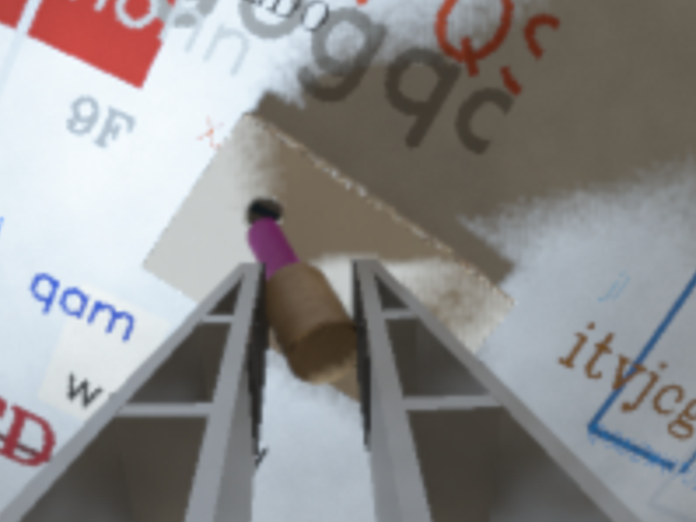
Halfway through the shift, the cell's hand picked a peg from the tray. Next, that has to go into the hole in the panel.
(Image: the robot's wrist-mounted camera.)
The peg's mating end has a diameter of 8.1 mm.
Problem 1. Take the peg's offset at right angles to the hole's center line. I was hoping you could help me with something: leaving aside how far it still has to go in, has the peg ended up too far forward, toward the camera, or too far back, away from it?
back
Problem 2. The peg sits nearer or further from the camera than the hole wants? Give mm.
Further, 1.8 mm.
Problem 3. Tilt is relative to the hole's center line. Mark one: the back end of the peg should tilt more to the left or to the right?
left
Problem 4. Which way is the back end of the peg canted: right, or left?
It's canted right.
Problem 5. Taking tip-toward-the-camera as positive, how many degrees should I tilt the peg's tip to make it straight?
-7 degrees
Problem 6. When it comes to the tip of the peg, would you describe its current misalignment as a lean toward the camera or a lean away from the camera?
Toward
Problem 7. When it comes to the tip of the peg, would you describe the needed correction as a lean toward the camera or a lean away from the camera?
Away
